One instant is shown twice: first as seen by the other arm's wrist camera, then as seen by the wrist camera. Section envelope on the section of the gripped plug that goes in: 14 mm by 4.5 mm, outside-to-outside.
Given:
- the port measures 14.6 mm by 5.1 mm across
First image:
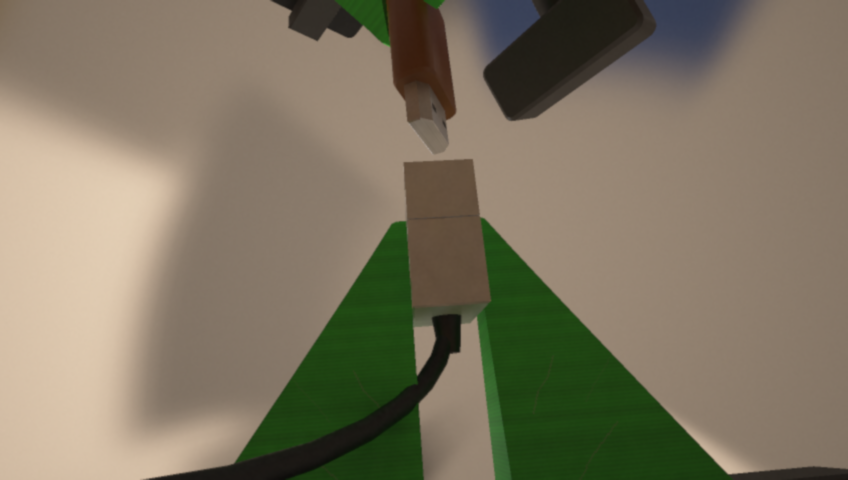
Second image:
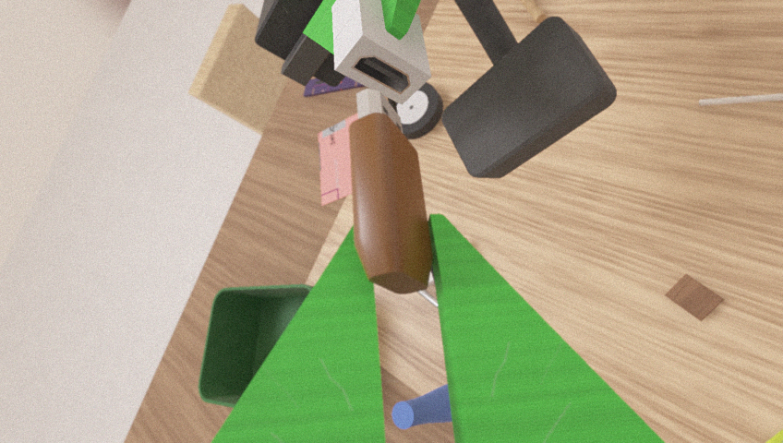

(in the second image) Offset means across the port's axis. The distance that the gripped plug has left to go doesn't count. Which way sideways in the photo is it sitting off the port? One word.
left
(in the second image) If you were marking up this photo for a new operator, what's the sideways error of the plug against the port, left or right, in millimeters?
Left, 1.6 mm
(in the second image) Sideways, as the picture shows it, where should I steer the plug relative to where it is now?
Further right
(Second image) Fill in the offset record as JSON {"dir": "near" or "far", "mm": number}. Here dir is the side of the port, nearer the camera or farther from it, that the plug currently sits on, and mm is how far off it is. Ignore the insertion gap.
{"dir": "near", "mm": 2.1}
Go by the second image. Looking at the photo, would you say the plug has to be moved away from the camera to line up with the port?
Yes
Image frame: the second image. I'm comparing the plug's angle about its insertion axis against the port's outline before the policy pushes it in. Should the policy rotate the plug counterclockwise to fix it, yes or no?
Yes.
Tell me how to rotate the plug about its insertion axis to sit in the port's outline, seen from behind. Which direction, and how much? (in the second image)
Counterclockwise, 23 degrees
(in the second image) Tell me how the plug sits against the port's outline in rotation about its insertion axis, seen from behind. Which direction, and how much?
Clockwise, 23 degrees
